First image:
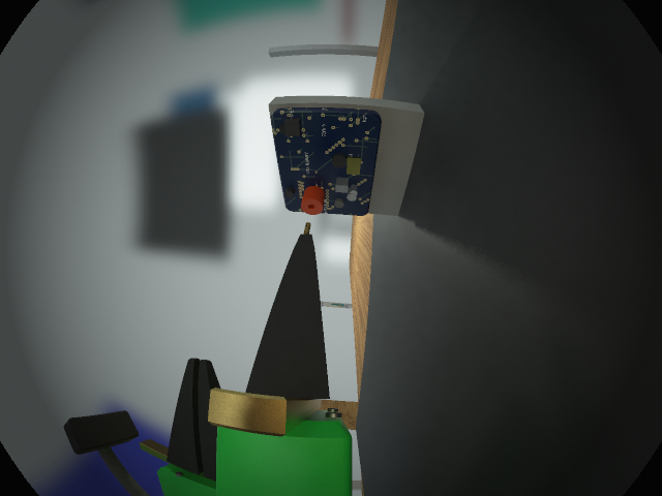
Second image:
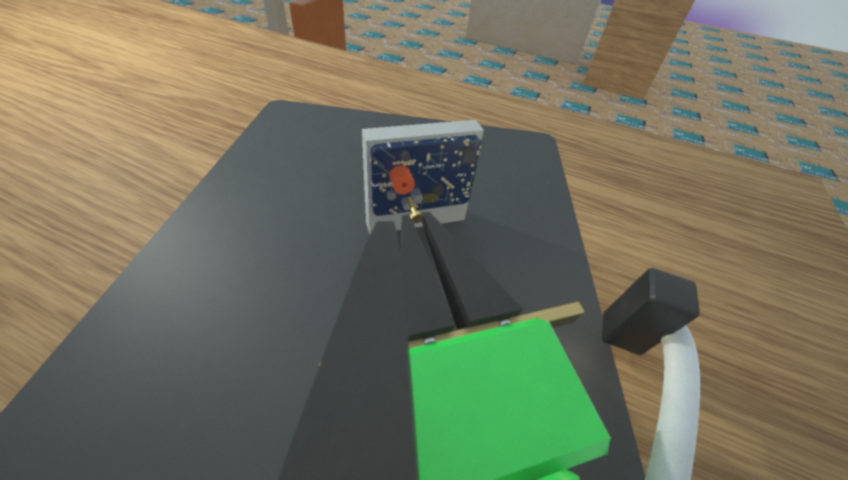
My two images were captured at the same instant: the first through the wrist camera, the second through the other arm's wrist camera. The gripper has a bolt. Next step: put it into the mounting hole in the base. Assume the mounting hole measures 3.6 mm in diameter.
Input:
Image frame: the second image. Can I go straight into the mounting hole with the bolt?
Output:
Yes. It's lined up and straight, so slide it straight in.
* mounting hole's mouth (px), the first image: [311, 207]
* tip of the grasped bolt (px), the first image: [308, 223]
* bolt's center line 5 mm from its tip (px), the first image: [306, 230]
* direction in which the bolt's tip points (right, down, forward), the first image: [0.10, -0.80, 0.59]
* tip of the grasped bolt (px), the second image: [409, 198]
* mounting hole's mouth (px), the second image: [404, 185]
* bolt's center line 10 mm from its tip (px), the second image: [413, 210]
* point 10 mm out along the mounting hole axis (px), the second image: [408, 196]
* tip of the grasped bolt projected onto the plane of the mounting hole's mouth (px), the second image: [403, 185]
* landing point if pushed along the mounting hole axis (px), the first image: [311, 207]
